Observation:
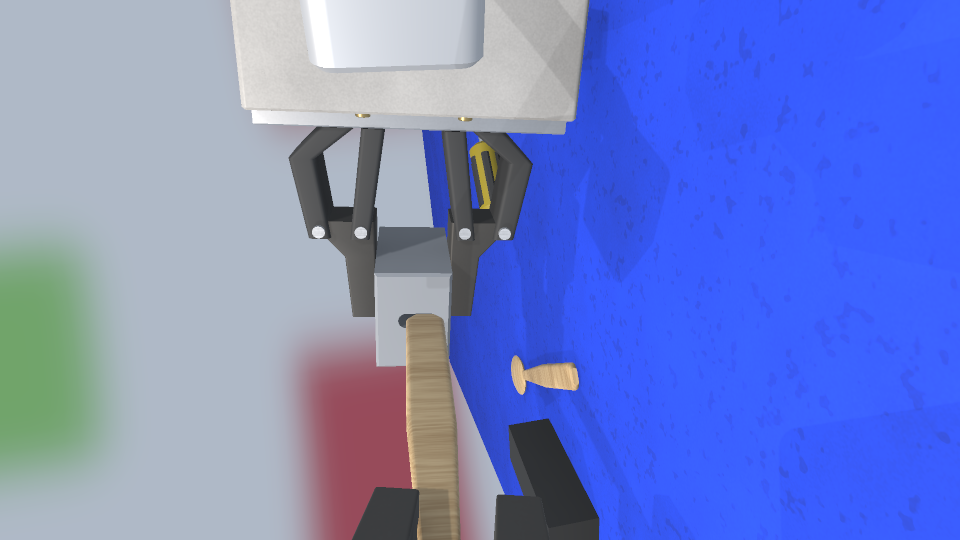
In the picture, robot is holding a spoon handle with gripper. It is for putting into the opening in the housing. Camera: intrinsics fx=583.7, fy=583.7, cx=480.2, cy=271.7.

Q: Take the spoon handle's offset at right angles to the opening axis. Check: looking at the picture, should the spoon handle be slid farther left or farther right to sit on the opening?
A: Farther left
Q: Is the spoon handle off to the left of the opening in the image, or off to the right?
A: It's off to the right.
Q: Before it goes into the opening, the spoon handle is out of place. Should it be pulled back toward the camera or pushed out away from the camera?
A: Pushed out
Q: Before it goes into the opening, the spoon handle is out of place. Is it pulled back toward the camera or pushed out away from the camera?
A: Pulled back
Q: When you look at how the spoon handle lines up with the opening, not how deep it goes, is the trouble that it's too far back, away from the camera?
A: No
